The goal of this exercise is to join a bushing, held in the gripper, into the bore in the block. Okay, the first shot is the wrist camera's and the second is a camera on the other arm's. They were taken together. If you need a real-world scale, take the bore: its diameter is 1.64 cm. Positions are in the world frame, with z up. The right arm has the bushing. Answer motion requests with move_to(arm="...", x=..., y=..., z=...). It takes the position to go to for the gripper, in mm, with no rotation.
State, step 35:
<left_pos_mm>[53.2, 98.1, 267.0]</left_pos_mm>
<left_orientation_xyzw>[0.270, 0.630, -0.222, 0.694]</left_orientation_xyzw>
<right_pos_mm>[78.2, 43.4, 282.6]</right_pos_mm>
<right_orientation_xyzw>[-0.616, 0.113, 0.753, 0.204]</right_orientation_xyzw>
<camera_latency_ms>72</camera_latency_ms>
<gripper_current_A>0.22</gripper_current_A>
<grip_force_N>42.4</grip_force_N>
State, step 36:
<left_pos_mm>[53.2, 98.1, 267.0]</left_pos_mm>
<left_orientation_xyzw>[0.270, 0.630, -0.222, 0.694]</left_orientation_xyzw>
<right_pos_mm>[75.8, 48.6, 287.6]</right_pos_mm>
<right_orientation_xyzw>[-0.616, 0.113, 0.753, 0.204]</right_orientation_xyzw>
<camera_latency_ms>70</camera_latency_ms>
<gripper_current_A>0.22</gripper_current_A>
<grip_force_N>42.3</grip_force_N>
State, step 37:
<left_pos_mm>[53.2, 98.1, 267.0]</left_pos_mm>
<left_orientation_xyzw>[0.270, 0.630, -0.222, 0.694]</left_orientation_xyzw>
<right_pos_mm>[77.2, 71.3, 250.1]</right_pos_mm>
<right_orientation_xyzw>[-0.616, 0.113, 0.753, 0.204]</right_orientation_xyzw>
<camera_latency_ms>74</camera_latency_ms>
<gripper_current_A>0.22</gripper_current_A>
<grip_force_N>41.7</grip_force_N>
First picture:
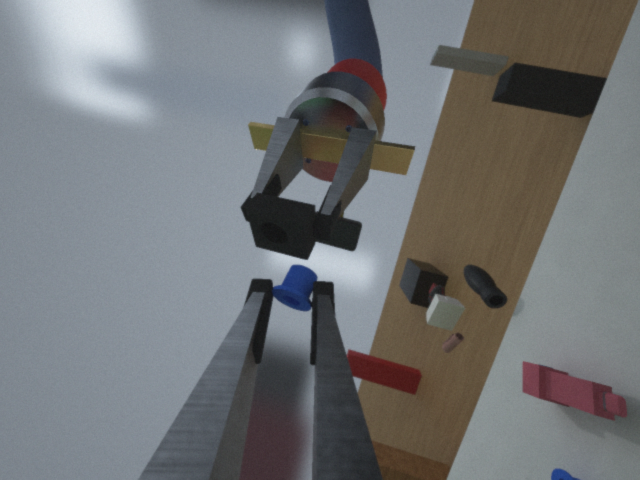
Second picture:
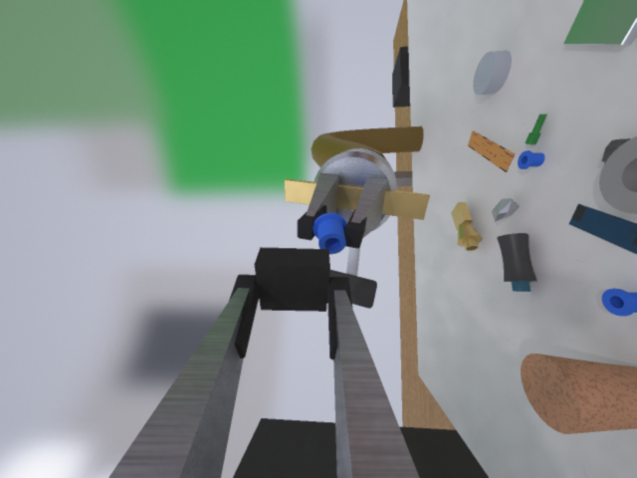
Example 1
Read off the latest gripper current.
0.22 A
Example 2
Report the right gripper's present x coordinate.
77.2
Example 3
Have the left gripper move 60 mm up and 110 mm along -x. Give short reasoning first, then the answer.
Now at [53.2, 98.1, 267.0]
Move by [-110.0, 0.0, 60.0]
x: 53.2 - 110.0 = -56.8
y: 98.1 + 0.0 = 98.1
z: 267.0 + 60.0 = 327.0
Answer: move_to(arm="left", x=-56.8, y=98.1, z=327.0)
